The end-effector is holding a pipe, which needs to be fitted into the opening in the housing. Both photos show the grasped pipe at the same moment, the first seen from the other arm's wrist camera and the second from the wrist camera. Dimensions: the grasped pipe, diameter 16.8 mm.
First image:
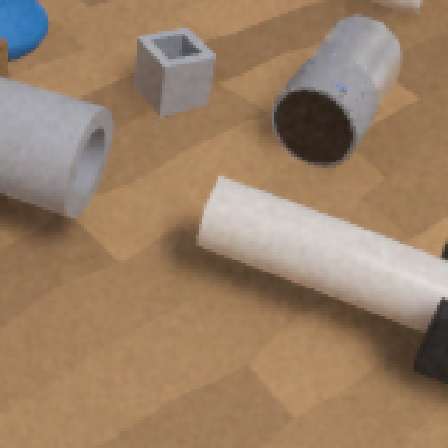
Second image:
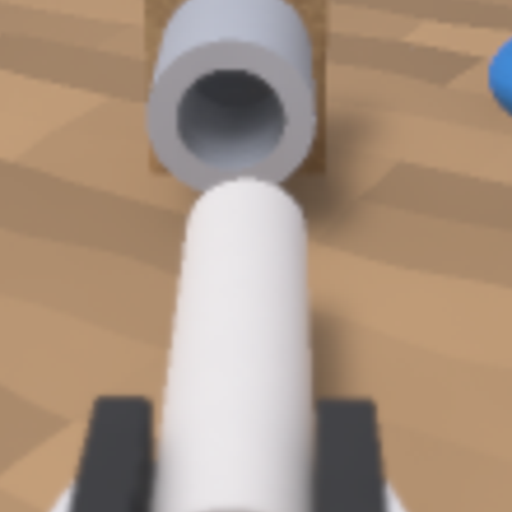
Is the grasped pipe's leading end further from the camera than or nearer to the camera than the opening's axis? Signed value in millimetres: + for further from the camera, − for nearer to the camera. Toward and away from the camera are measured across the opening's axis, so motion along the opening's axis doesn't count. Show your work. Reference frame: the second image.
The second image: tip at (246, 233), opening at (230, 120)
The first image: tip at (209, 211), opening at (90, 163)
Let g be the gap along the axis, d the offset away from the second image's camera, and s the offset to the right in the second image
s ≈ 3.4 mm
In the second image it looks 15.7 mm out along the axis: 0.39 g + 0.92 d - 0.02 s = 15.7
In the first image it looks 29.5 mm out along the axis: 0.96 g + 0.18 d + 0.22 s = 29.5
Solving: g = 29.0 mm, d = 4.8 mm
So: 4.8
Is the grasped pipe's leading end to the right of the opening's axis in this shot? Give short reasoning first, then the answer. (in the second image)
Tip at (246, 233), opening at (230, 120)
Gap along the axis ≈ 29.0 mm
Pushed straight in, it lands at (250, 150)
Its miss has a component of 21.7 px to the right
Scale that way ≈ 6.3 px/mm
Offset = 21.7 / 6.3 = 3.4 mm
So: yes
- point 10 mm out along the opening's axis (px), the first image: (130, 176)
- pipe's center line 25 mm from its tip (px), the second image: (242, 325)
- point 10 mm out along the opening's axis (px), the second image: (228, 145)
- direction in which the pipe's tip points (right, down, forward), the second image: [0.00, -0.40, 0.92]
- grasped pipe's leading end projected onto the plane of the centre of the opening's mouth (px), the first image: (94, 172)
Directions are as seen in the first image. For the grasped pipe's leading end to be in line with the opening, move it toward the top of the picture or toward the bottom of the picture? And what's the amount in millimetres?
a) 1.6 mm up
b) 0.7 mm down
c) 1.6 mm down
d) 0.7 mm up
a
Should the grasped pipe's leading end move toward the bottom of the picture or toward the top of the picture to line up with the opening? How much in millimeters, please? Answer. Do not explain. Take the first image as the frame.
1.6 mm up
